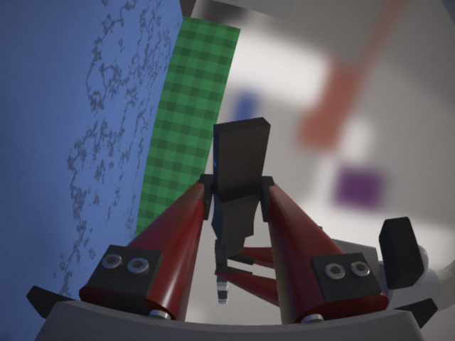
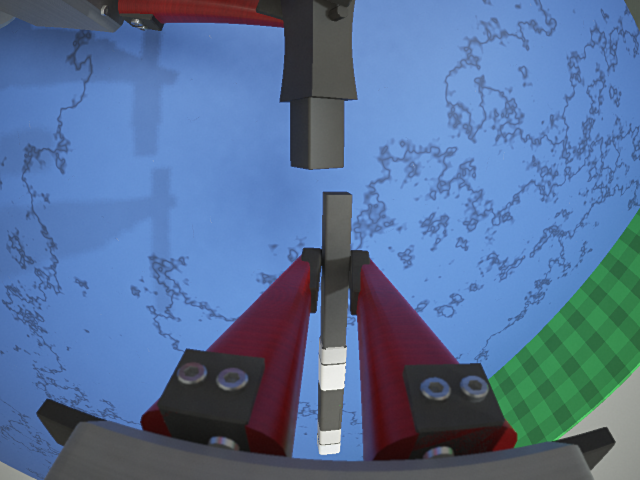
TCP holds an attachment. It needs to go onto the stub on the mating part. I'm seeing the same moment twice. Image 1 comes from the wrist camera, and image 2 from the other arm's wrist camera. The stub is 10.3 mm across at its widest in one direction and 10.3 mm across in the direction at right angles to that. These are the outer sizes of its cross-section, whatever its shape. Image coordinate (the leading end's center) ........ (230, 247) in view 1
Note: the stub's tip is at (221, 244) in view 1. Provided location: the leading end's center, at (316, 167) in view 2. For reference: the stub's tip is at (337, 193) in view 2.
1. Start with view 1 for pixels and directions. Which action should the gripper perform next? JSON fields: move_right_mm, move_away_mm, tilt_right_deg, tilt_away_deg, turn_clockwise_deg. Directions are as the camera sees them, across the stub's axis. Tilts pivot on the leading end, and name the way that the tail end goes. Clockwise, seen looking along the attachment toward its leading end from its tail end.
{"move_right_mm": -7.0, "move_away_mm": 9.6, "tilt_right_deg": -2, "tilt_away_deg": 1, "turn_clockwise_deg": 24}
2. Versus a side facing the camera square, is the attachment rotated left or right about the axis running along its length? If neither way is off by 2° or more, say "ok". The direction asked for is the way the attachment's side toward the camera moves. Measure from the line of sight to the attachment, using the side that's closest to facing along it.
right
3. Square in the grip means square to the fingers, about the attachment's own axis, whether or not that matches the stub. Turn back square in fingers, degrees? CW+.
+24°
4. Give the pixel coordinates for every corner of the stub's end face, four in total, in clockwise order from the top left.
(215, 238), (227, 239), (227, 250), (214, 249)
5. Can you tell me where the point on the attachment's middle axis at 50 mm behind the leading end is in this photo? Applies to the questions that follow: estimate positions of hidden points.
(234, 205)
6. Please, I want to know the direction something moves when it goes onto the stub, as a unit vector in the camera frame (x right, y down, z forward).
[0.00, 0.76, 0.65]
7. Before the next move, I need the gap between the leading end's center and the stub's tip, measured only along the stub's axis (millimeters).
10.6 mm
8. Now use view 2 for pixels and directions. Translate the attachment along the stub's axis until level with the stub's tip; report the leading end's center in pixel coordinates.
(316, 196)
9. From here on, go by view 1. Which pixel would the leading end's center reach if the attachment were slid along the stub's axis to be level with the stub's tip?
(230, 254)
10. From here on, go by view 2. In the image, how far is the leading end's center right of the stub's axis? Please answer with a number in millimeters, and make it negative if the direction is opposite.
-7.8
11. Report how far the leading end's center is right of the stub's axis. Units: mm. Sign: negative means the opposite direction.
-7.8
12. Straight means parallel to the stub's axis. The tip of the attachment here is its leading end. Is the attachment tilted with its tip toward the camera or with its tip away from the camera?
It's tilted 2° with its tip away from the camera.
